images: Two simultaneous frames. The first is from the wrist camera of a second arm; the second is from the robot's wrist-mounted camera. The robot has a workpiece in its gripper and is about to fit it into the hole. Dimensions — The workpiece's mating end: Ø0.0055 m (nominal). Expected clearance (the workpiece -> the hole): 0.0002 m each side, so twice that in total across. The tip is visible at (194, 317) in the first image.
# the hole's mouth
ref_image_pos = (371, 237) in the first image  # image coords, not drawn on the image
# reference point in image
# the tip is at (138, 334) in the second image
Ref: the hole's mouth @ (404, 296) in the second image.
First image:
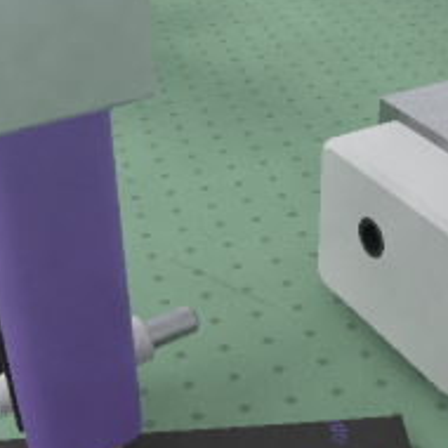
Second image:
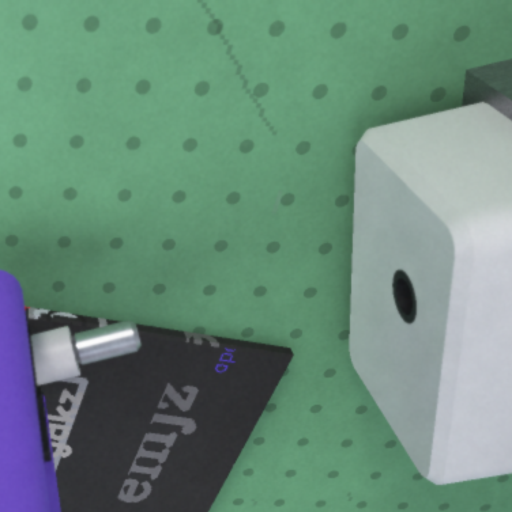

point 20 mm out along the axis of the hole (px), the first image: (287, 266)
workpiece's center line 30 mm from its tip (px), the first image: (48, 376)
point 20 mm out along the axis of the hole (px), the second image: (272, 323)
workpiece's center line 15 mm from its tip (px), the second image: (51, 356)
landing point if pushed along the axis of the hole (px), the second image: (393, 282)
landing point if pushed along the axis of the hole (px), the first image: (369, 254)
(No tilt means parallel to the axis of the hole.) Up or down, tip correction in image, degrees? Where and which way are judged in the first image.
Down 2°
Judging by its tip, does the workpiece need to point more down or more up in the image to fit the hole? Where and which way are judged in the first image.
down
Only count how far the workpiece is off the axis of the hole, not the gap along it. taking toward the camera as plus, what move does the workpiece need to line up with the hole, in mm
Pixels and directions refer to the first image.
+2.7 mm
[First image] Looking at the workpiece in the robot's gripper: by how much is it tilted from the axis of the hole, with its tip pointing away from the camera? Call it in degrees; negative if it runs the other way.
2
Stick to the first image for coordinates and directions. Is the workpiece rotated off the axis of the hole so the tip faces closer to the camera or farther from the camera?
farther
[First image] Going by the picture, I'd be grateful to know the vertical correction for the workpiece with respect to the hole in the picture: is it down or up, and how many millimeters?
Up, 3.1 mm
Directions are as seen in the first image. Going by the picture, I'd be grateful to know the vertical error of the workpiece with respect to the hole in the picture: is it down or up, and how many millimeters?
Down, 3.1 mm
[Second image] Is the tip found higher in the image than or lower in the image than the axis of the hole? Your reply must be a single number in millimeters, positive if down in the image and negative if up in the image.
-2.6
